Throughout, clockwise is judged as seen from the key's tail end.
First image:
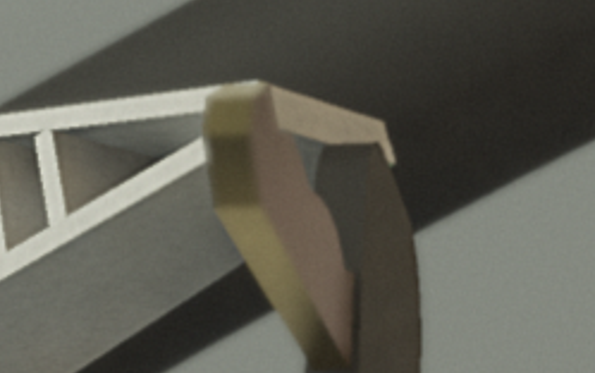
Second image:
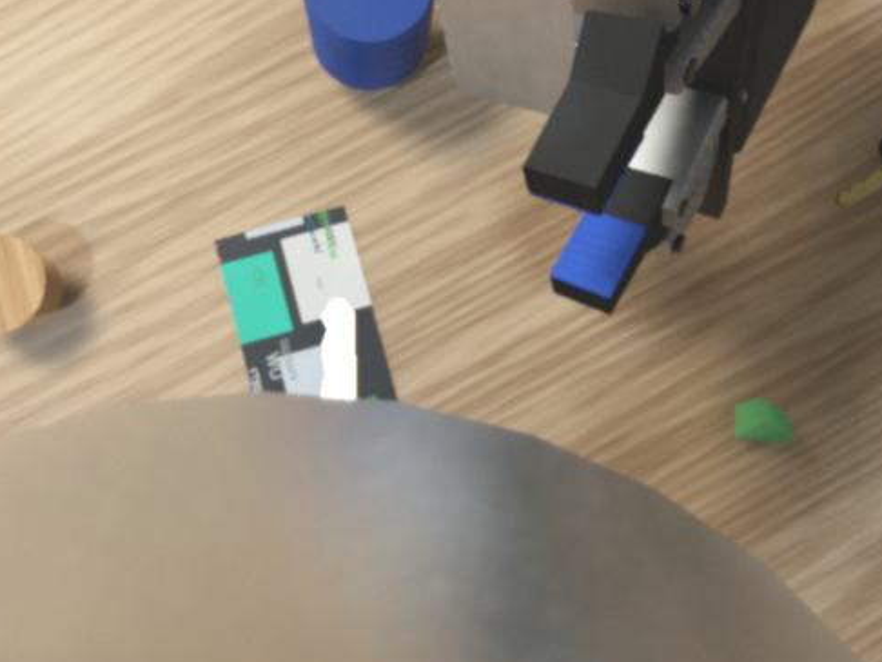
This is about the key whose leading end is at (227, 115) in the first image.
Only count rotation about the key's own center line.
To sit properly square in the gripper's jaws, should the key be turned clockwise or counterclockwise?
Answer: clockwise
